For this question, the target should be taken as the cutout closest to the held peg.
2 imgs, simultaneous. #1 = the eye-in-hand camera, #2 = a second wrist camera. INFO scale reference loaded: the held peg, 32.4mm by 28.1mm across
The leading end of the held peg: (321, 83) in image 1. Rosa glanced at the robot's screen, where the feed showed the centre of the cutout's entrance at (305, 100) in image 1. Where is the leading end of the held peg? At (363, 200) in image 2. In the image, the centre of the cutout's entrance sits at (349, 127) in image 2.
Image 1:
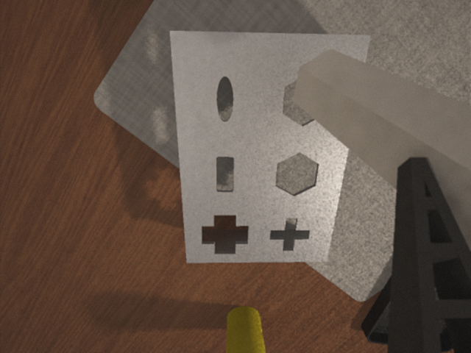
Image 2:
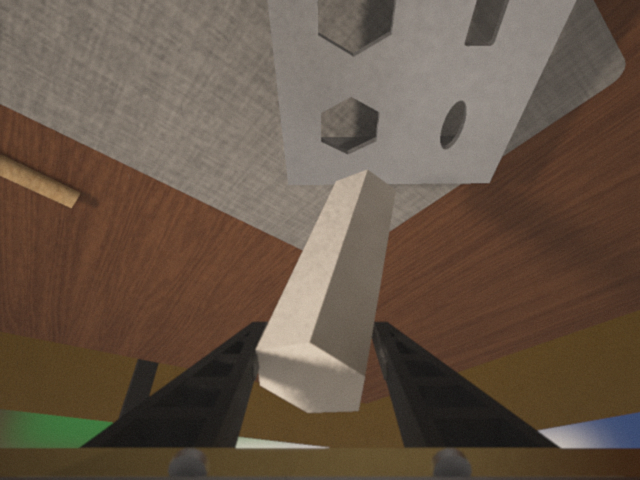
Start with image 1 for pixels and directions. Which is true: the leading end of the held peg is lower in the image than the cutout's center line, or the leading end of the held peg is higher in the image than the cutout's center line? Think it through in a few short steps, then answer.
Tip at (321, 83), cutout at (305, 100)
Gap along the axis ≈ 40.8 mm
Pushed straight in, it lands at (299, 80)
Its miss has a component of 18.2 px up in the image
Scale that way ≈ 1.64 px/mm
Offset = 18.2 / 1.64 = 11.1 mm
=> Higher
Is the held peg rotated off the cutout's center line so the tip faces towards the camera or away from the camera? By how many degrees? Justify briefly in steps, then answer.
Tip at (321, 83)
50 mm back along its center line: (394, 129)
If it were straight, that would be at (372, 93)
The difference has a component of 40.9 px away from the camera
At about 2.72 px/mm, that's 40.9 / 2.72 = 15.0 mm
Its tail end leans asin(15.0 / 50) = 17° that way, so its tip points towards the camera
=> Towards, 17 degrees
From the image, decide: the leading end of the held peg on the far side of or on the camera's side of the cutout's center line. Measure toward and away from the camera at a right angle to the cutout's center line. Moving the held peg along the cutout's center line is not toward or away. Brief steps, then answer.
Image 1: tip at (321, 83), cutout at (305, 100)
Image 2: tip at (363, 200), cutout at (349, 127)
Let g be the gap along the axis, d the offset away from image 1's camera, and s the offset downward in image 1
s ≈ -11.1 mm
In image 1 it looks 3.2 mm out along the axis: 0.3 g + 0.95 d + 0.09 s = 3.2
In image 2 it looks 33.9 mm out along the axis: 0.55 g - 0.32 d - 0.77 s = 33.9
Solving: g = 41.1 mm, d = -8.6 mm
=> Camera's side
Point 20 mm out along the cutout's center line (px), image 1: (315, 105)
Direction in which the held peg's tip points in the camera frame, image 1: [-0.27, -0.60, 0.76]
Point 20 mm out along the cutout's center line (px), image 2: (351, 151)
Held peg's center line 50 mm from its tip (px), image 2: (343, 267)
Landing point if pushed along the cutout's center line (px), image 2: (358, 148)
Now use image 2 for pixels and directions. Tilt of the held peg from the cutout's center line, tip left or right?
Right
